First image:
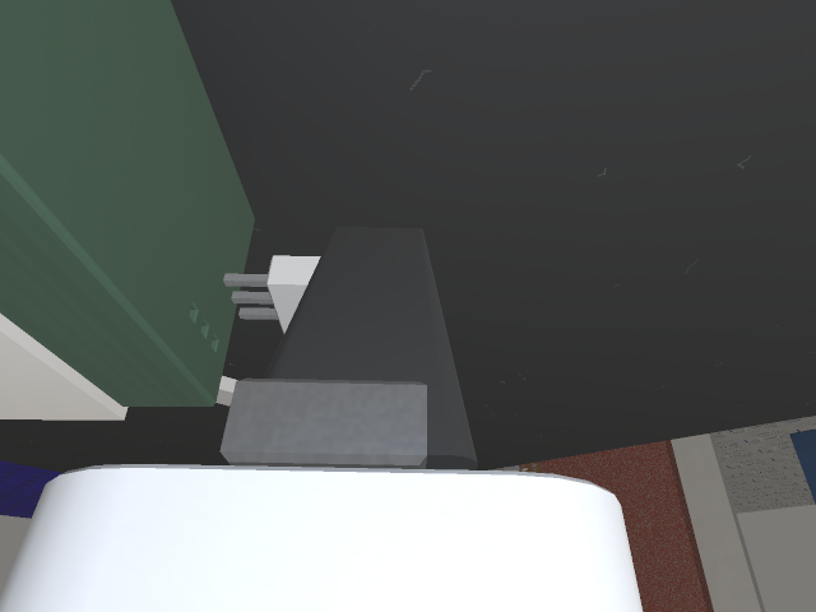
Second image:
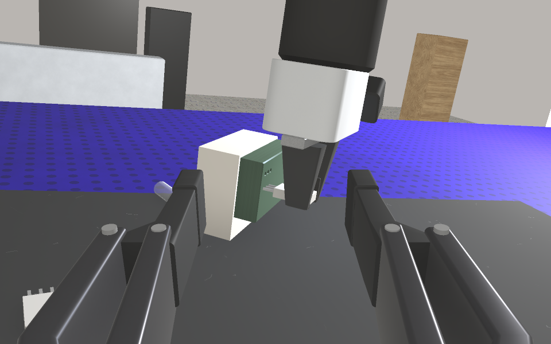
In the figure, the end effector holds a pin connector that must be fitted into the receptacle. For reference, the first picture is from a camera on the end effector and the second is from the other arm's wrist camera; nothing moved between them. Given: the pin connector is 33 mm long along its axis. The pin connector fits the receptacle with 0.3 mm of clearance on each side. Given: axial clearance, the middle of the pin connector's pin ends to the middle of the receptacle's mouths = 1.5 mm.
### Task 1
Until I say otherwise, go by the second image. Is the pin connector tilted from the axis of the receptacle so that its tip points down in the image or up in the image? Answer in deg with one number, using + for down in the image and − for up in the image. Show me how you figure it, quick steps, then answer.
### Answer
Tip at (266, 187)
30 mm back along its center line: (308, 197)
If it were straight, that would be at (308, 197)
The difference has a component of 0.1 px up in the image
At about 1.54 px/mm, that's 0.1 / 1.54 = 0.1 mm
Its tail end leans asin(0.1 / 30) = 0° that way
Answer: 0
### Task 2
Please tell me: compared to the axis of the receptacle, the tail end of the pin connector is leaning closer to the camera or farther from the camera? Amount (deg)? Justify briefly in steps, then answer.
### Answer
If it were straight, the pin connector would be seen about 73° from end-on
It's seen about 72° from end-on
Its tail end leans 73 - 72 = 1° closer to the camera, so its tip points farther from the camera
Answer: 1° closer
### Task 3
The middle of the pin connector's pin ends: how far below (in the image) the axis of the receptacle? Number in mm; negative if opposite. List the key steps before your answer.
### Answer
Tip at (266, 187), receptacle at (268, 172)
Gap along the axis ≈ 1.5 mm
Pushed straight in, it lands at (263, 186)
Its miss has a component of 15.0 px down in the image
Scale that way ≈ 1.49 px/mm
Offset = 15.0 / 1.49 = 10.1 mm
Answer: 10.1
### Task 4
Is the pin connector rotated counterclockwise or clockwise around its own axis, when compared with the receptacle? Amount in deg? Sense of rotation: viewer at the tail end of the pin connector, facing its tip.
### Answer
4° clockwise
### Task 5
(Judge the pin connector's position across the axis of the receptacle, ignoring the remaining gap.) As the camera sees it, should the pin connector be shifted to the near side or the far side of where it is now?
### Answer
the far side
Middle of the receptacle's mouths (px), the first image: (205, 328)
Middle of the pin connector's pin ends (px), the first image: (233, 297)
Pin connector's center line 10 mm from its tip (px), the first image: (289, 298)
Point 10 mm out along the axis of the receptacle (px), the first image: (266, 328)
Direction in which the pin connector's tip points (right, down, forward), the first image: [-1.00, -0.02, 0.00]
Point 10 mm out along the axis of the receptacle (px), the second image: (282, 175)
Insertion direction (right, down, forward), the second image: [-0.93, -0.22, 0.29]
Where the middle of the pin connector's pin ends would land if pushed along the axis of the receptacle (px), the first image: (224, 297)
